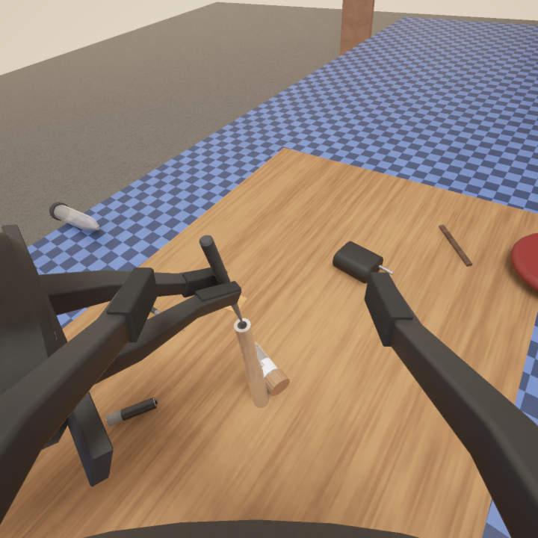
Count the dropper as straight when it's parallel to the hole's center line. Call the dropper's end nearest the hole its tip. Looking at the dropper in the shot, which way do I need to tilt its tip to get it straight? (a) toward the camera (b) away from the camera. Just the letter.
a

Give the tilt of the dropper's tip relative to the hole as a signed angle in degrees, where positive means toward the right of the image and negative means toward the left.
+4°
